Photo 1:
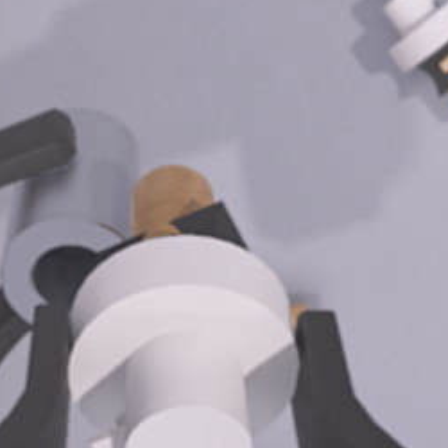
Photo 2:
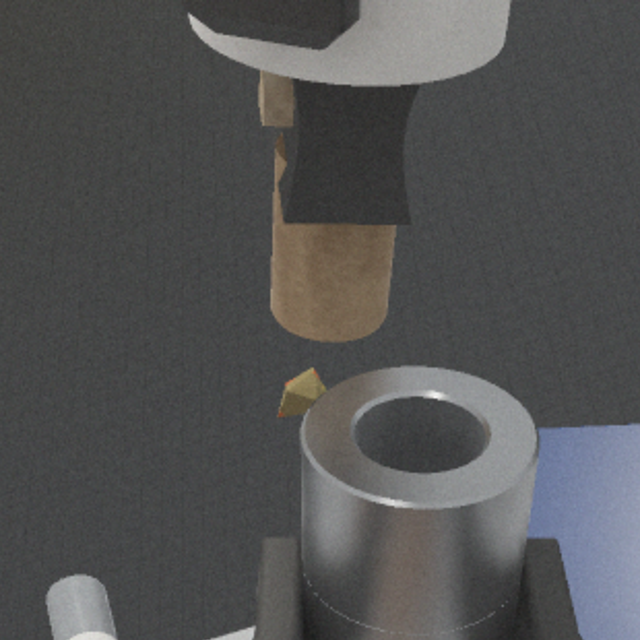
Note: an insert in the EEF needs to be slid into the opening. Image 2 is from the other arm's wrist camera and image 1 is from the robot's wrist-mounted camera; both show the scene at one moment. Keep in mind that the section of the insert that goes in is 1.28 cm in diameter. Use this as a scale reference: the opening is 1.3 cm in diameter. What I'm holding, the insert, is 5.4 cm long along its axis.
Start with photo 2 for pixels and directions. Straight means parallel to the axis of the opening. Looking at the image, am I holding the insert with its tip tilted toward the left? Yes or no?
Yes
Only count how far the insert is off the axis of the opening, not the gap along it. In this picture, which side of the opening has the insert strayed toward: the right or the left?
It has strayed toward the left.
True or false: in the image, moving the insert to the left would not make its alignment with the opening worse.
False
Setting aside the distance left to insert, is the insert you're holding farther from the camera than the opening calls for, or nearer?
Farther
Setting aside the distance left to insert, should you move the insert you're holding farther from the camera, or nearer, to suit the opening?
Nearer
